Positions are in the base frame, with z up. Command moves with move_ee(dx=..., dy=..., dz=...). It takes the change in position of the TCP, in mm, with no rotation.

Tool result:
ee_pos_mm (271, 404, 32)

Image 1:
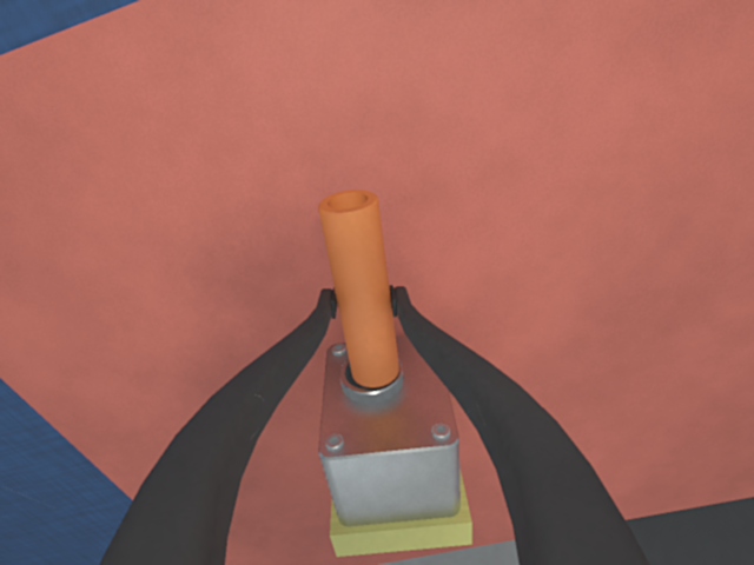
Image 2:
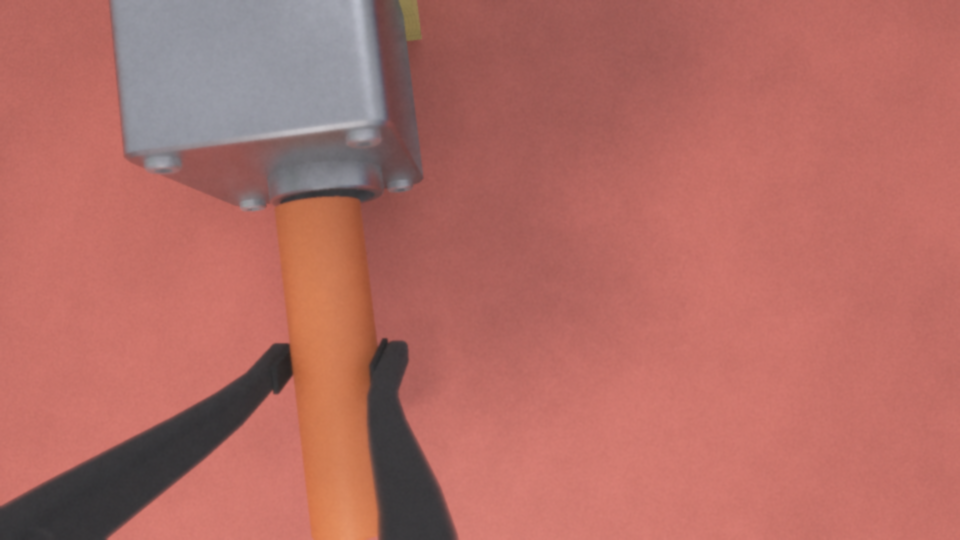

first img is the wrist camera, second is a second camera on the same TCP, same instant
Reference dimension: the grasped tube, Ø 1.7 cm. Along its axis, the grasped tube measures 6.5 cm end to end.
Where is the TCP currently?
(271, 404, 32)
